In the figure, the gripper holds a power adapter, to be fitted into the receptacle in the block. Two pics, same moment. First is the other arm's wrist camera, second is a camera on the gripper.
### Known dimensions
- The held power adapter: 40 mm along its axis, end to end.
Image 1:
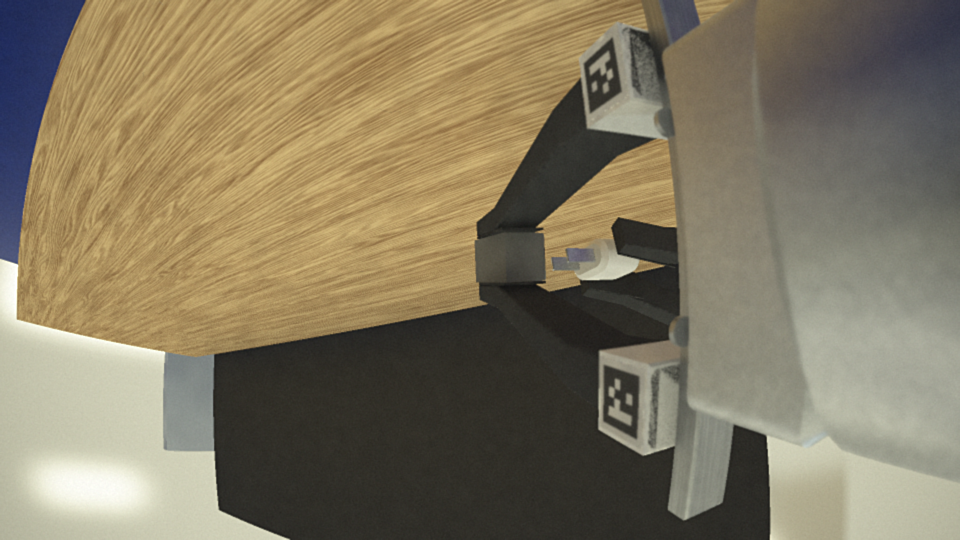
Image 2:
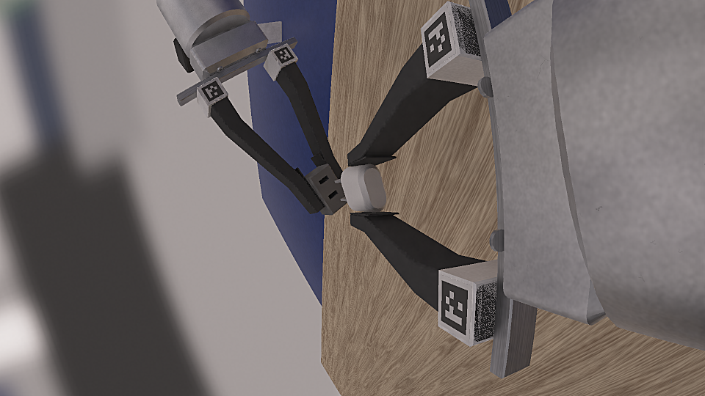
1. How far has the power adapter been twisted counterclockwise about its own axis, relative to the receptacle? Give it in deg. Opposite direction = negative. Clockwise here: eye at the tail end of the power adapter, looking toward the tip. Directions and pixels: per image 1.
-15

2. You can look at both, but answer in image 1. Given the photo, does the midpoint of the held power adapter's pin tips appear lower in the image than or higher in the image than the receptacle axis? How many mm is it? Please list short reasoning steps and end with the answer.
Tip at (559, 259), receptacle at (530, 260)
Gap along the axis ≈ 16.4 mm
Pushed straight in, it lands at (527, 260)
Its miss has a component of 0.1 px down in the image
Scale that way ≈ 2.31 px/mm
Offset = 0.1 / 2.31 = 0.0 mm
Answer: 0.0 mm

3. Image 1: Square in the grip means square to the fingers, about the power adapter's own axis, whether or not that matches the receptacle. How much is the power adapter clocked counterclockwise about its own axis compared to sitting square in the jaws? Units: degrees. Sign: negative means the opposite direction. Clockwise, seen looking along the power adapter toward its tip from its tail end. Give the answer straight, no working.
18

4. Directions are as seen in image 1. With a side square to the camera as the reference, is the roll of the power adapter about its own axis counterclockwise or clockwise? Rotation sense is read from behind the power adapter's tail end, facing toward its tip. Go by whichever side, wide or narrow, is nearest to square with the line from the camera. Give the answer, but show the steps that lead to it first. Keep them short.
Across its tip, its midline runs from (557, 253) to (560, 266)
Square to the camera, that would run from (559, 252) to (559, 266)
So it's rolled about 18° clockwise
Answer: Clockwise

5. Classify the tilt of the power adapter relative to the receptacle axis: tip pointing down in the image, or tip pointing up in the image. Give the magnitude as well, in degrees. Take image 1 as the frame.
1 degree up
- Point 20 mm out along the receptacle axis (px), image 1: (568, 259)
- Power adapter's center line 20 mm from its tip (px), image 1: (593, 259)
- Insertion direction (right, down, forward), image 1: [-0.93, 0.03, -0.37]
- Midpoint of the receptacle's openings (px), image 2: (328, 187)
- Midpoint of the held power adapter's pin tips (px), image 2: (341, 189)
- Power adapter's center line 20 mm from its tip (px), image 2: (356, 188)
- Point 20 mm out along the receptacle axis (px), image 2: (341, 186)
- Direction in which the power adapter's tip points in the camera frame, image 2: [-0.51, -0.01, 0.86]
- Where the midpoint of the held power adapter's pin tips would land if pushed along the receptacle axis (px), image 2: (330, 190)
